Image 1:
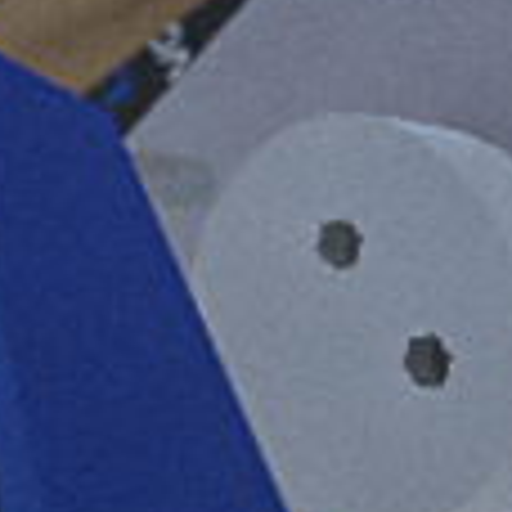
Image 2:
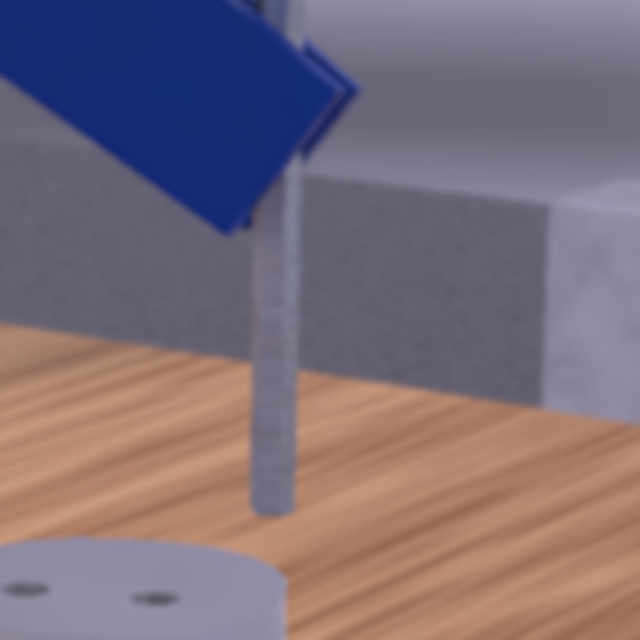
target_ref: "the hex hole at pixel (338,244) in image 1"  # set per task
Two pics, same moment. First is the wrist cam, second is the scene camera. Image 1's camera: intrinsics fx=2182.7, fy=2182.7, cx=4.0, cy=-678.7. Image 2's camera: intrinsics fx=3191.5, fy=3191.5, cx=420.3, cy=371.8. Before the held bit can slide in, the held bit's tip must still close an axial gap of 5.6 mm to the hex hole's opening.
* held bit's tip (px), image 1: (198, 184)
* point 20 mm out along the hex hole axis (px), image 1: (178, 229)
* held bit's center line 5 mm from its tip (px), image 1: (158, 179)
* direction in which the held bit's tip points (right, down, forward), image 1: [0.58, 0.35, 0.73]
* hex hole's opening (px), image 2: (155, 598)
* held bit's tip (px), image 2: (272, 512)
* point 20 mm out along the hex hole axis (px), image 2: (157, 308)
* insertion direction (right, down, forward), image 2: [-0.03, 0.97, 0.22]
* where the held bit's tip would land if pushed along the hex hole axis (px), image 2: (270, 591)
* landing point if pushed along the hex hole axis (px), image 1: (241, 189)

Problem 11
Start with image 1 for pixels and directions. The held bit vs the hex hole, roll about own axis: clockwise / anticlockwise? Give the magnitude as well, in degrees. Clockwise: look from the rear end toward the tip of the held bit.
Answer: 0°

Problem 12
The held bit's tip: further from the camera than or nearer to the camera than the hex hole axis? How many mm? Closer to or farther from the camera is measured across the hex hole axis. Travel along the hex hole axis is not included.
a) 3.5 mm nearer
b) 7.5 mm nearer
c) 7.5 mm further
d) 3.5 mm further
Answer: c

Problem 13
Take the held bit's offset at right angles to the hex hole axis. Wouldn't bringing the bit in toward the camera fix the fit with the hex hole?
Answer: Yes

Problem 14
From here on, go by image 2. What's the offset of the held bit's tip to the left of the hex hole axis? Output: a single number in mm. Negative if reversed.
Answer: -7.8

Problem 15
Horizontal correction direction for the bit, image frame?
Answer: left
